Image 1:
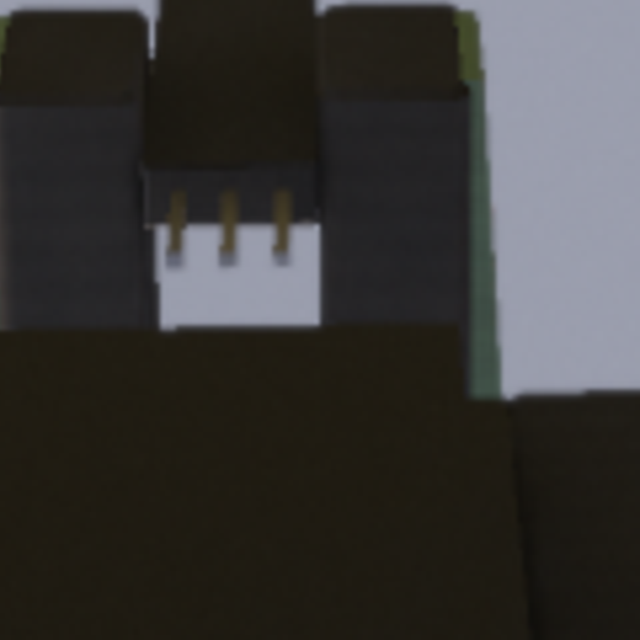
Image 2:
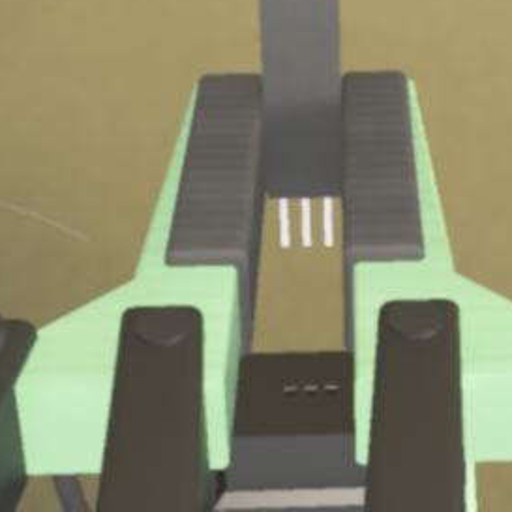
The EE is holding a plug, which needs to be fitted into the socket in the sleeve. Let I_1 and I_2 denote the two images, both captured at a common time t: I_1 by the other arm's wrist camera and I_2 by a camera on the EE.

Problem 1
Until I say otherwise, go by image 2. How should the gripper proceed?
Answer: It's lined up and straight, so push it straight in.
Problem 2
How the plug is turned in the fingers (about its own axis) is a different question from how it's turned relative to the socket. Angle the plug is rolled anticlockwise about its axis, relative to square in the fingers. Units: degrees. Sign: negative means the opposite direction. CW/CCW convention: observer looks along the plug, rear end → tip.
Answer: 0
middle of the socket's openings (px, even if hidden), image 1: [220, 486]
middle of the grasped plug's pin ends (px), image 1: [227, 260]
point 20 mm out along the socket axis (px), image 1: [229, 279]
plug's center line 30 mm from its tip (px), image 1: [238, 21]
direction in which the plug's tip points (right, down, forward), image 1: [0.03, 0.40, -0.92]
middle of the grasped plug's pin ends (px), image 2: [306, 244]
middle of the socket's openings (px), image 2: [310, 391]
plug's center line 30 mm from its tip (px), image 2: [299, 12]
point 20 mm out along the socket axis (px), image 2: [306, 256]
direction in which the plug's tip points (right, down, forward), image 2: [0.00, 0.92, 0.40]
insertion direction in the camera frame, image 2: [0.00, 0.92, 0.40]
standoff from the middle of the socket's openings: 21.7 mm
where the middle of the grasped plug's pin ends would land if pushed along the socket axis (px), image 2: [311, 390]
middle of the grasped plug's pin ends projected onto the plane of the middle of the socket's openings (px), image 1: [217, 482]
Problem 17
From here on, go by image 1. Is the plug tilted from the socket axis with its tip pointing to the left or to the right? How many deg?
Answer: 0°
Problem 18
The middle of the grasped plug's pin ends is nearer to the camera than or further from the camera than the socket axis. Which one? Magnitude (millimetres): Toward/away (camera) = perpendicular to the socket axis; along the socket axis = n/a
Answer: nearer, 0.2 mm
